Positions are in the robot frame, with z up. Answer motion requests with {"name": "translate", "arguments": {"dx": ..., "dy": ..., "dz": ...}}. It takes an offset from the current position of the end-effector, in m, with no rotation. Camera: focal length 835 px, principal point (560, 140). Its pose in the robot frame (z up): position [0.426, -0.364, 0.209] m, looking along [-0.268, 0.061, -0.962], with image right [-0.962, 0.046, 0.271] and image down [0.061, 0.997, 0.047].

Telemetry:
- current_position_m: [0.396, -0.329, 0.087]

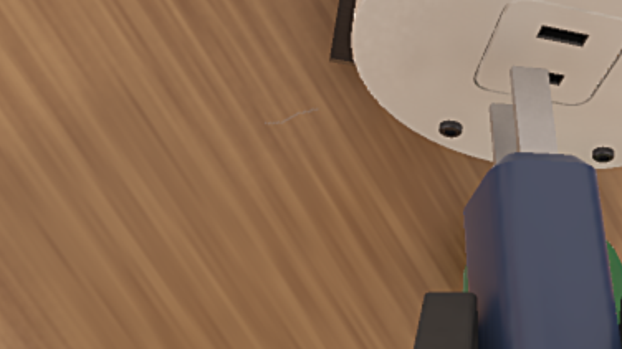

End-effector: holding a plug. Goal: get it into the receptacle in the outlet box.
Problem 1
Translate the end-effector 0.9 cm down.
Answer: {"name": "translate", "arguments": {"dx": 0.000, "dy": 0.000, "dz": -0.009}}
